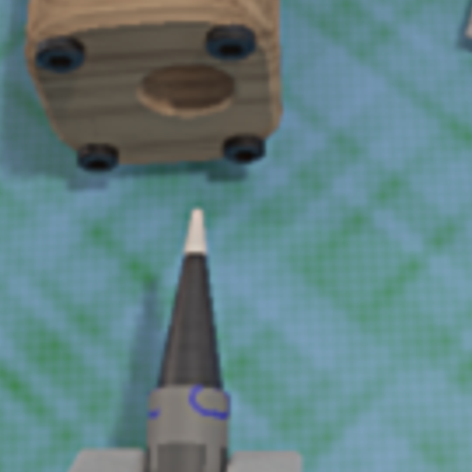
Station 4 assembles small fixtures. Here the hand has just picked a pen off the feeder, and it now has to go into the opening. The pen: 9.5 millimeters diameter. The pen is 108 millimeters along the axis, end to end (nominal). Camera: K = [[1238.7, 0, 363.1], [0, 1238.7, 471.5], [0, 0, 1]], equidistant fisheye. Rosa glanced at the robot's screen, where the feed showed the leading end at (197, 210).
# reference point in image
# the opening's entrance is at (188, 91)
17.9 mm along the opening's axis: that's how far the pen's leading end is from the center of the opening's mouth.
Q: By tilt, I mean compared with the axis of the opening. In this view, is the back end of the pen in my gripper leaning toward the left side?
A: Yes
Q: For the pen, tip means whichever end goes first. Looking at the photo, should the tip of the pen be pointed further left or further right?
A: It should be pointed further left.
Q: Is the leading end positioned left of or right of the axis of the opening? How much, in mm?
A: 1.2 mm right
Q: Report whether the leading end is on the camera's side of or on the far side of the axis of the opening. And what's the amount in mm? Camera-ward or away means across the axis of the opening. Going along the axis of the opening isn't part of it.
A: 1.8 mm to the camera's side
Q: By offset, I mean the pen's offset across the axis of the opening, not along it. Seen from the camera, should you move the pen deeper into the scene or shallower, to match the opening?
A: Deeper
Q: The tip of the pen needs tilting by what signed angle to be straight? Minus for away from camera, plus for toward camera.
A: -4.8°
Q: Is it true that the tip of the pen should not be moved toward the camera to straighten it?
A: Yes
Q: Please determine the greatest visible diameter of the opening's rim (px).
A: 94
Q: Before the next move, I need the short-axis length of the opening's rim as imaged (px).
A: 47
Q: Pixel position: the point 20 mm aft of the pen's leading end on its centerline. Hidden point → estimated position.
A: (190, 372)
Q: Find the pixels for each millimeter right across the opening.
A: 7.9
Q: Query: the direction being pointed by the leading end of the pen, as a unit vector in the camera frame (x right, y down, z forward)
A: [0.01, -0.99, 0.15]
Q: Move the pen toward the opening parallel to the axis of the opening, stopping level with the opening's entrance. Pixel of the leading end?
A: (197, 84)
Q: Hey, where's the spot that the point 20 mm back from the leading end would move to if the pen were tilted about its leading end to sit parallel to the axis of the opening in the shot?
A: (199, 368)
